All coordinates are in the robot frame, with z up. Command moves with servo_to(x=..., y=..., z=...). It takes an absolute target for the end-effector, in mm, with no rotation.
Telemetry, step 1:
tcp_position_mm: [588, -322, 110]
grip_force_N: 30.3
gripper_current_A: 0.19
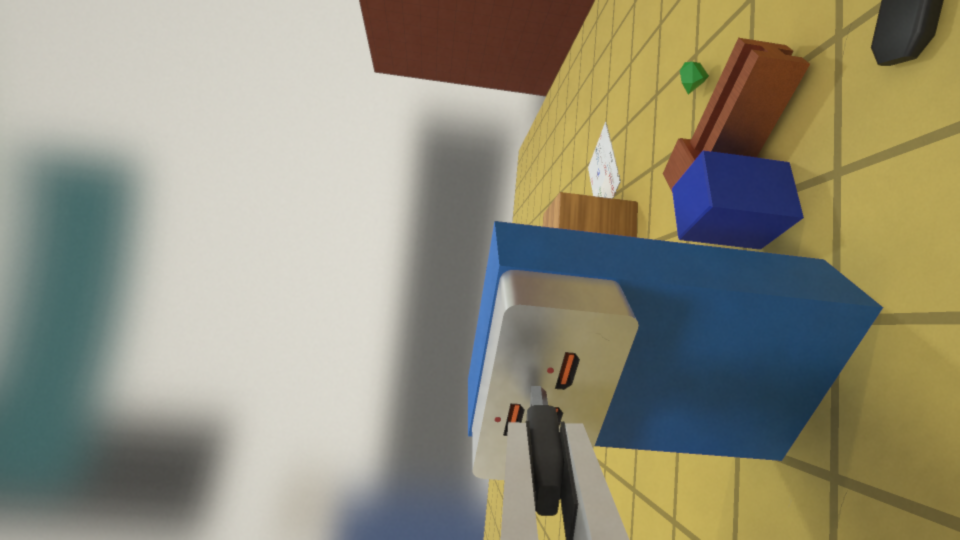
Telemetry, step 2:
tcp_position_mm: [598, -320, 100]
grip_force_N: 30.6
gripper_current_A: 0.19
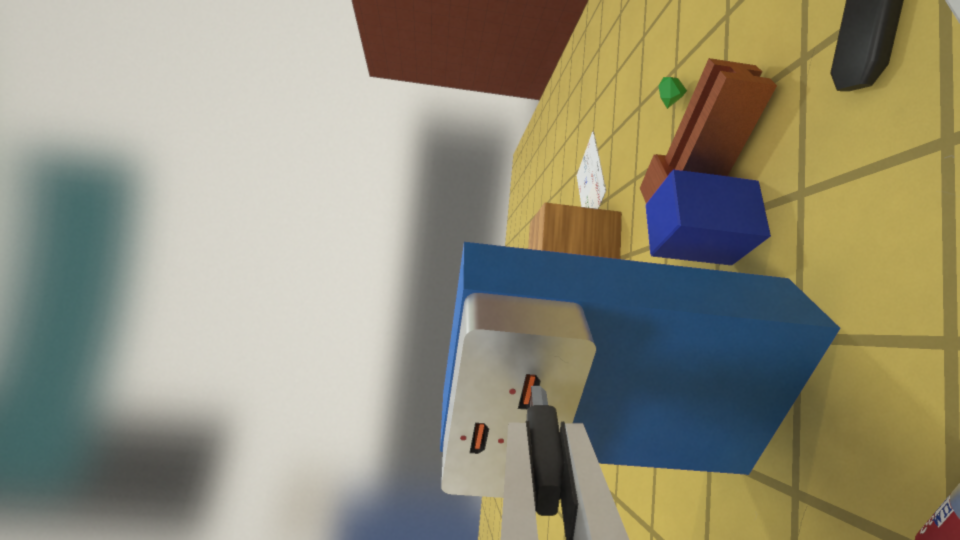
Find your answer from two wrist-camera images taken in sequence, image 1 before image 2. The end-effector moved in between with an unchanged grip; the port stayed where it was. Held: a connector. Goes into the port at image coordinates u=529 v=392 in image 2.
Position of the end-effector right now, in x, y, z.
[598, -320, 100]
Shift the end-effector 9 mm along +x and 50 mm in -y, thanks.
servo_to(x=607, y=-370, z=100)
